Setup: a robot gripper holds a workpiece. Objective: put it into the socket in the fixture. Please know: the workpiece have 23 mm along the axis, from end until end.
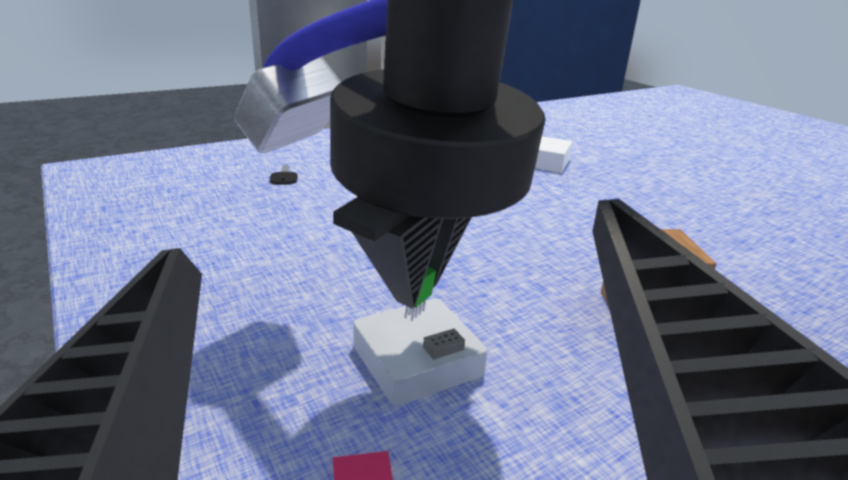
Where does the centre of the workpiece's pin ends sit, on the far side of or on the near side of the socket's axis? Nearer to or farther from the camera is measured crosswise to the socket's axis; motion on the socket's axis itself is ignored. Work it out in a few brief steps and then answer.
Leading end at [414, 314], socket at [444, 338]
Gap along the axis ≈ 9.3 mm
Pushed straight in, it lands at [413, 330]
Its miss has a component of 6.3 px to the far side
Scale that way ≈ 1.27 px/mm
Offset = 6.3 / 1.27 = 5.0 mm
Final answer: far side
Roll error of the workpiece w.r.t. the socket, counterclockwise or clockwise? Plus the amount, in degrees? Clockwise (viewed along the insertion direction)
31° counterclockwise
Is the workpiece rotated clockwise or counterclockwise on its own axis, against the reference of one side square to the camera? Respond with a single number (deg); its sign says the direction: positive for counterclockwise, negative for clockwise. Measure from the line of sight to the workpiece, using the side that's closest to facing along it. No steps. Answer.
-27
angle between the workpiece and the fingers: 7°
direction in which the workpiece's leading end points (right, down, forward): [-0.13, 0.89, 0.44]
